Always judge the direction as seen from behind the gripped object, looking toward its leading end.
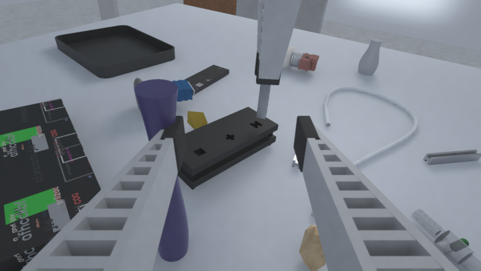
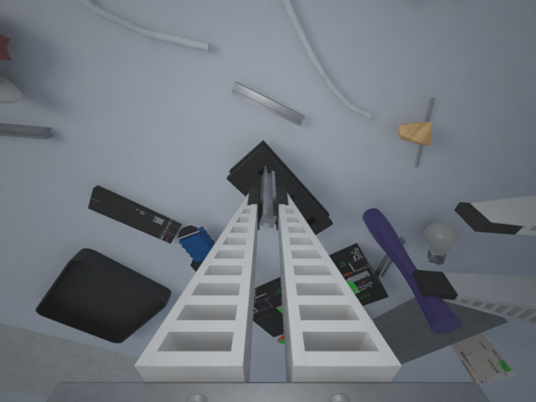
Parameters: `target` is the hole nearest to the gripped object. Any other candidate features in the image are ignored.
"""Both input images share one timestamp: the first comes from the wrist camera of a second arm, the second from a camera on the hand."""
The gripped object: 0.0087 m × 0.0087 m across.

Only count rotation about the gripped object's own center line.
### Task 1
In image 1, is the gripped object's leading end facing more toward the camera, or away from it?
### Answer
away
